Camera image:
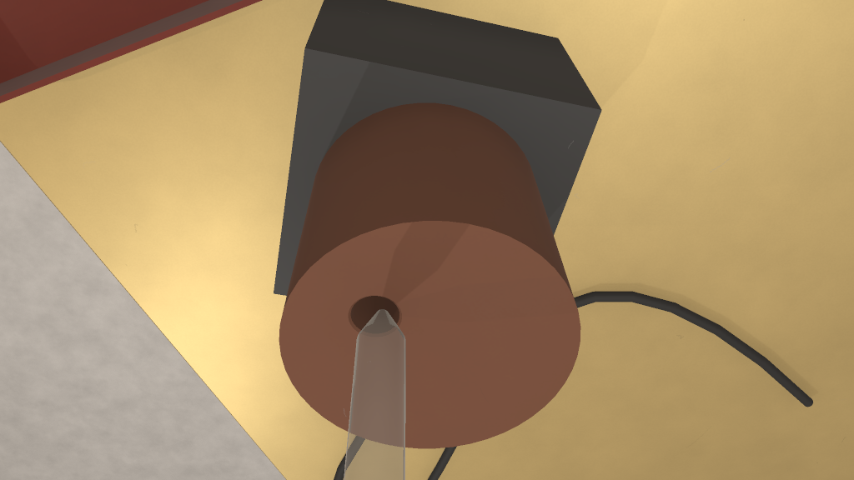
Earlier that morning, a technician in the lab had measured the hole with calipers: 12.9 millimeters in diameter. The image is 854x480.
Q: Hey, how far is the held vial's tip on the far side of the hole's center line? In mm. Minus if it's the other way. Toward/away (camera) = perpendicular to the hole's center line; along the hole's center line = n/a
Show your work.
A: Tip at [382, 313], hole at [375, 316]
Gap along the axis ≈ 1.1 mm
Pushed straight in, it lands at [382, 310]
Its miss has a component of 6.1 px nearer to the camera
Scale that way ≈ 2.96 px/mm
Offset = 6.1 / 2.96 = 2.1 mm
Answer: -2.1
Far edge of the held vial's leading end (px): [382, 318]
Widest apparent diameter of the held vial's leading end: 12 px
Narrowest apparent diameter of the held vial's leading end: 9 px
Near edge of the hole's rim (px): [376, 297]
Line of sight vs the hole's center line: 40 deg
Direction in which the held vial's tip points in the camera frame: [-0.02, -0.55, 0.84]
